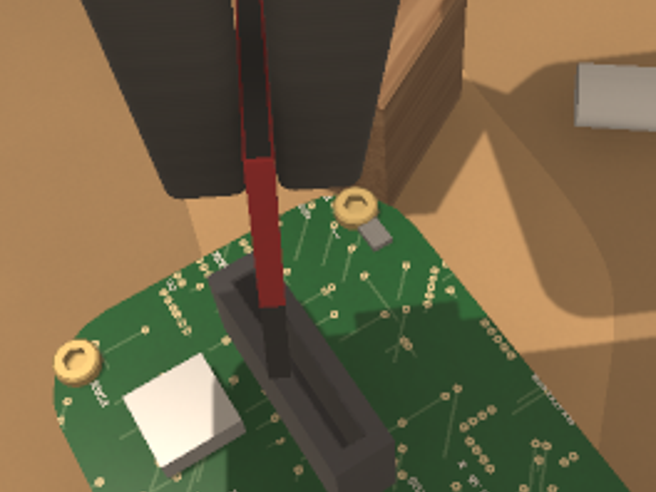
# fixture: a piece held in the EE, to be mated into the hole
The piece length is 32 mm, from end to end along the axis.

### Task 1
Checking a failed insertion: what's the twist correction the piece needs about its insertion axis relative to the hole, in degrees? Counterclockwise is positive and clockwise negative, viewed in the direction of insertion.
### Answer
26°
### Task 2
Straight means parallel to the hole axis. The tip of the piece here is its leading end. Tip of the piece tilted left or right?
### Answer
Left
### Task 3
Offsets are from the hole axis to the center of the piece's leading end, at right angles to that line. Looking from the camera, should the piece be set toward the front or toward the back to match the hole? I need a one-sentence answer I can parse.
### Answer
It should be set toward the front.
